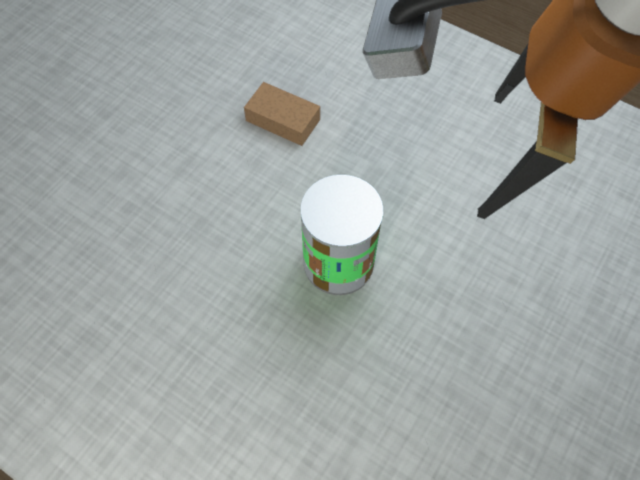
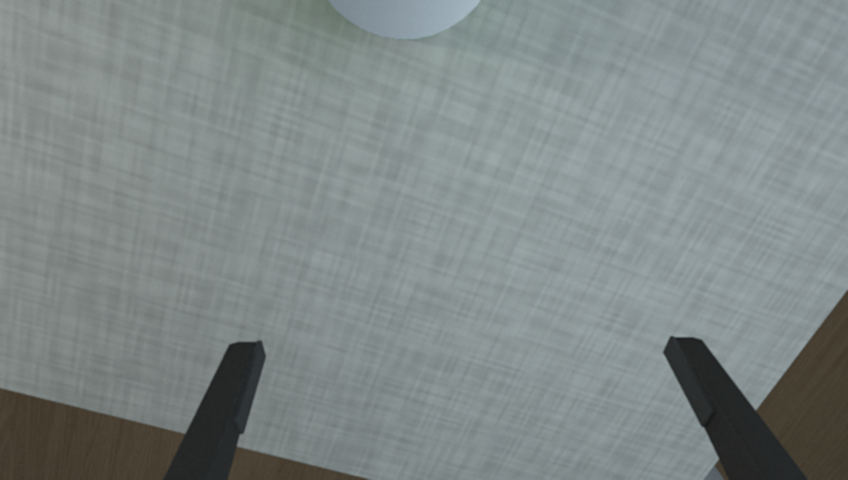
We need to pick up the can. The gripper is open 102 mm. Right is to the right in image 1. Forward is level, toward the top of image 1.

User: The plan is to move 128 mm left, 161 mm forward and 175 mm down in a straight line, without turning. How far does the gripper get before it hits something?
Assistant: About 152 mm
